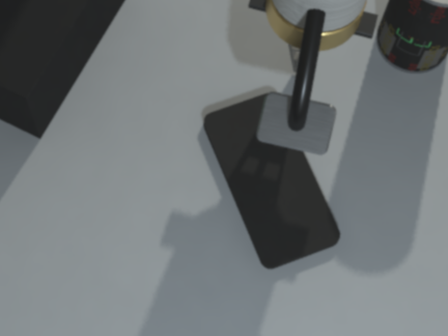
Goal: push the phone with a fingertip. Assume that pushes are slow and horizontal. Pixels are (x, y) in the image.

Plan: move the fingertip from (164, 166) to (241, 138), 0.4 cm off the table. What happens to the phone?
It slides, and turns clockwise by about 15° (seen from above).
